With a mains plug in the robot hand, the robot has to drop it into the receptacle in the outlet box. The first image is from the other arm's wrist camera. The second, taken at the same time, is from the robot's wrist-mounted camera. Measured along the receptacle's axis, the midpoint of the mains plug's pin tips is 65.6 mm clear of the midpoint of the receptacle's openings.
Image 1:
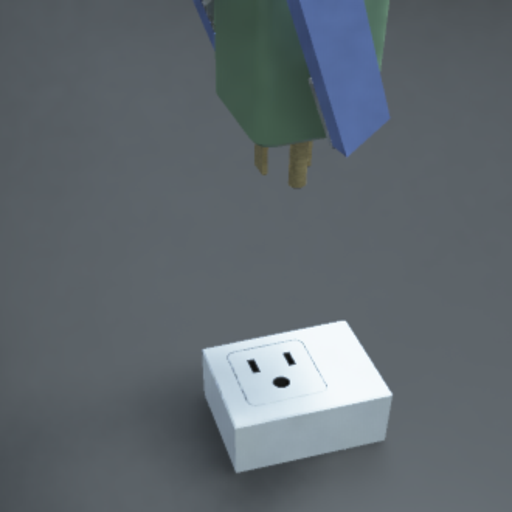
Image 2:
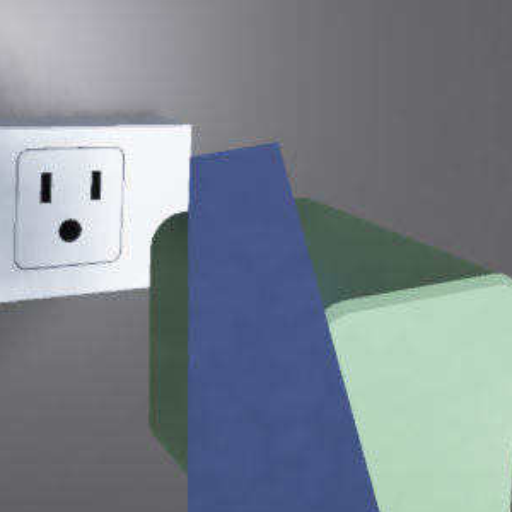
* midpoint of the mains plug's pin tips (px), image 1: [289, 175]
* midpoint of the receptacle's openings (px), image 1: [276, 371]
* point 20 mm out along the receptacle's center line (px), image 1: [277, 320]
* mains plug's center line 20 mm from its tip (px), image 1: [293, 96]
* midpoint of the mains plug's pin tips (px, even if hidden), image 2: [193, 283]
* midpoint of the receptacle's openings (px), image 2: [70, 207]
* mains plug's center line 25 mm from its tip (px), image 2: [265, 335]
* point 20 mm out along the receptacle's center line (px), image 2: [97, 226]
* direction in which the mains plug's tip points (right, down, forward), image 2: [-0.44, -0.12, 0.89]
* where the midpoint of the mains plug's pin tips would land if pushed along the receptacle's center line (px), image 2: [80, 205]
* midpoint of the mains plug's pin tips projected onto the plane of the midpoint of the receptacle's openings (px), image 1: [282, 369]

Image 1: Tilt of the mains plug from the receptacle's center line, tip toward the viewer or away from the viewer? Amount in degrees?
1° away

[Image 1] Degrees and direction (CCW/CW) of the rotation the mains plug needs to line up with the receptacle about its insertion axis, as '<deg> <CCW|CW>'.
2 CW

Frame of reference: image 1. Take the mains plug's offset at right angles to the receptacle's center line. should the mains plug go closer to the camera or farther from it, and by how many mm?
closer to the camera, 1.0 mm

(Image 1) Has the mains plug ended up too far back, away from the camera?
Yes

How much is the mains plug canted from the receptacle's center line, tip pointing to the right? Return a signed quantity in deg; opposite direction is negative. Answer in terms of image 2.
-1
